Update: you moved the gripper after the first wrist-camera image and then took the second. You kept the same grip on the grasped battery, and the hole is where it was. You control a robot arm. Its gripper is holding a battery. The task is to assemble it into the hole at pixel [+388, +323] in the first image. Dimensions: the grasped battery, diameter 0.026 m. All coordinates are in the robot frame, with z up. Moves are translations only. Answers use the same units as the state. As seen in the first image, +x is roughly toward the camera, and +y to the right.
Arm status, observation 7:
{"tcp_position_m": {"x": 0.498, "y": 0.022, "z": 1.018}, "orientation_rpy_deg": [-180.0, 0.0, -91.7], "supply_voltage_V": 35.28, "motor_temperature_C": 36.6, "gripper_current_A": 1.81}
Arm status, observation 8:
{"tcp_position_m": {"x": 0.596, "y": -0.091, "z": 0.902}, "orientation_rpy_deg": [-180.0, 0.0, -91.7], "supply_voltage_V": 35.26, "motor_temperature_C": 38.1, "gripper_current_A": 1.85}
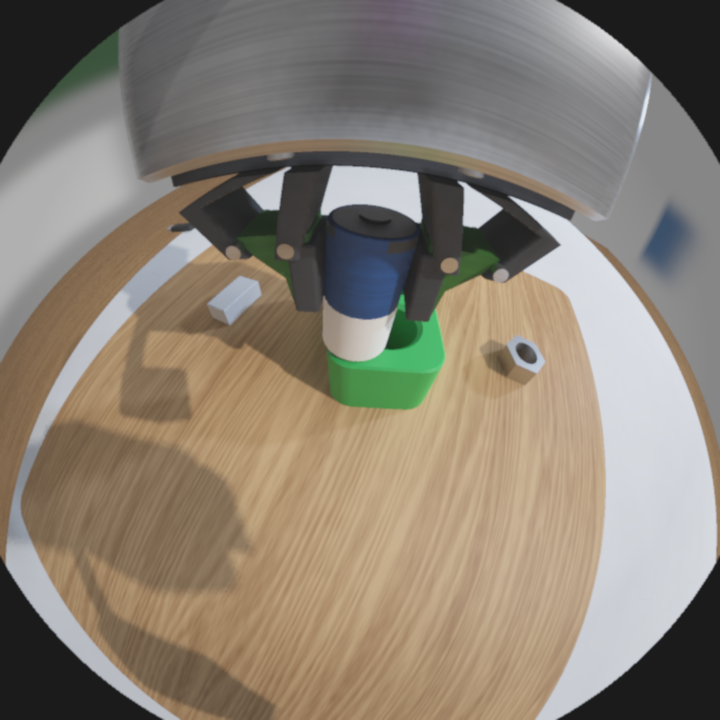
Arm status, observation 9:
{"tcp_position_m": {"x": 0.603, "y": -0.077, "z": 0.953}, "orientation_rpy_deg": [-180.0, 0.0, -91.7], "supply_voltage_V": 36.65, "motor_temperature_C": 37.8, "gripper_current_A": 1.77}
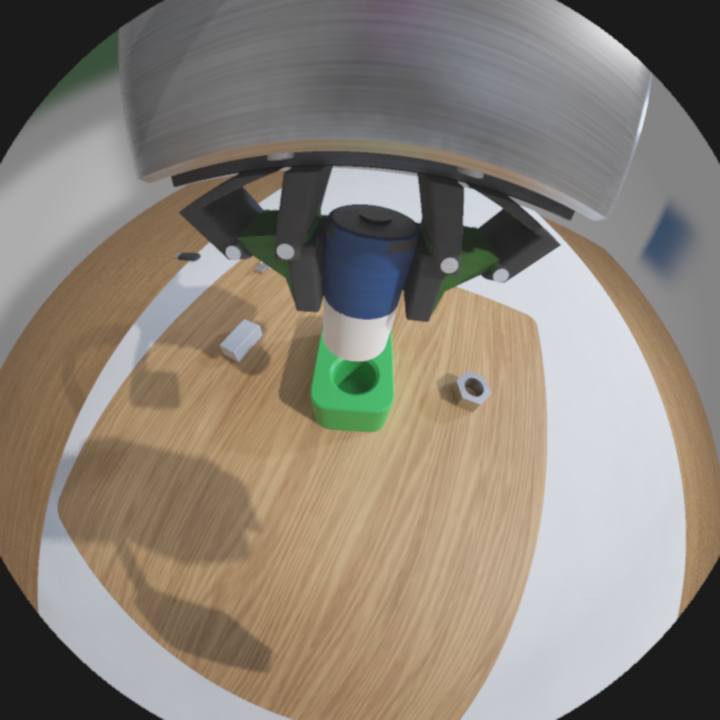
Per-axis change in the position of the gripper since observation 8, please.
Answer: {"x": 0.007, "y": 0.014, "z": 0.051}
